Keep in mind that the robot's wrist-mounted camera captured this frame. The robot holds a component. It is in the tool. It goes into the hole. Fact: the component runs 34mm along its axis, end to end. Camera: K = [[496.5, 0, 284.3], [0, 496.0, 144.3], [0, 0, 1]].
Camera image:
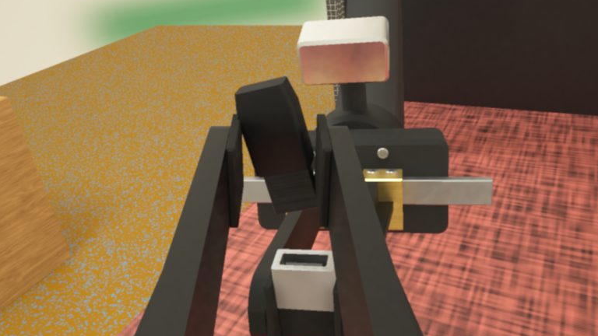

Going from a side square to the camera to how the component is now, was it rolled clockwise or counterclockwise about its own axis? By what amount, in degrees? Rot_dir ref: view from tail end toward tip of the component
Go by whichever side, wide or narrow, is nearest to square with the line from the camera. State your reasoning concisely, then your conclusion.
Across its tip, its midline runs from [277, 210] to [320, 203]
Square to the camera, that would run from [276, 213] to [320, 200]
So it's rolled about 17° clockwise
Answer: clockwise, 17°

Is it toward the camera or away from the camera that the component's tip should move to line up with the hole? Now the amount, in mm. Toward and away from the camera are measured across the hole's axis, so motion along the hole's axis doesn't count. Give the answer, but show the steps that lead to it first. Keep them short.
Tip at [298, 207], hole at [304, 259]
Gap along the axis ≈ 12.4 mm
Pushed straight in, it lands at [303, 245]
Its miss has a component of 14.0 px away from the camera
Scale that way ≈ 2.28 px/mm
Offset = 14.0 / 2.28 = 6.1 mm
Answer: toward, 6.1 mm

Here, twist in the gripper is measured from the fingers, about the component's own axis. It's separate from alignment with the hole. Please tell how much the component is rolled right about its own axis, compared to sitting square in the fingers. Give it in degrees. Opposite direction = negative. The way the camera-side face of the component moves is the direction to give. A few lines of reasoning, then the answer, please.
Across its tip, its midline runs from [277, 210] to [320, 203]
Square in the fingers, that would run from [276, 212] to [320, 201]
So it's rolled about 11° left
Answer: -11

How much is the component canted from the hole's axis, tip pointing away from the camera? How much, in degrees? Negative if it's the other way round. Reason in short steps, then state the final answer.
If it were straight, the component would be seen about 59° from end-on
It's seen about 62° from end-on
Its tail end leans 62 - 59 = 3° away from the camera, so its tip points toward the camera
Answer: -3

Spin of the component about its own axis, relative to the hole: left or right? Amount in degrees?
right, 1°

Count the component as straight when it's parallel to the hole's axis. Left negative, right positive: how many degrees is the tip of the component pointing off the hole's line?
10°

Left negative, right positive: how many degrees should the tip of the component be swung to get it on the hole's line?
-10°
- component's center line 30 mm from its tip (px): [265, 101]
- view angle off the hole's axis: 53°
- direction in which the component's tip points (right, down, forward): [0.28, 0.90, 0.35]
